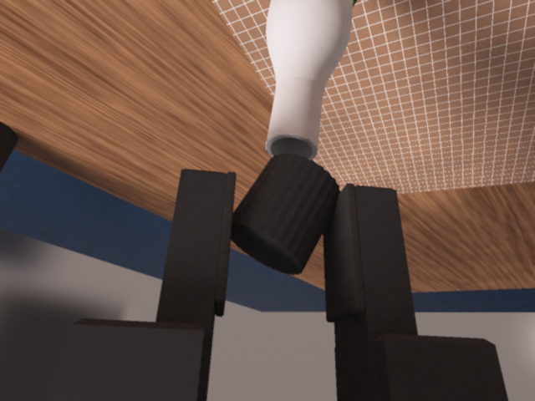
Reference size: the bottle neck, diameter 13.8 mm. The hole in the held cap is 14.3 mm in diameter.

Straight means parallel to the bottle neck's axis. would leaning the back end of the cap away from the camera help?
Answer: yes
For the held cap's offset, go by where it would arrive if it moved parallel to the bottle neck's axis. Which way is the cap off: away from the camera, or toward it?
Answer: toward
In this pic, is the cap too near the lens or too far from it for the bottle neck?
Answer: Too near
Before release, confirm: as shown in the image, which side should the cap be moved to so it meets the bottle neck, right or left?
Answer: Left
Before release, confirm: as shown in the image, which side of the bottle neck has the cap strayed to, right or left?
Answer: Right
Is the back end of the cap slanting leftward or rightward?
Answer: It slants leftward.
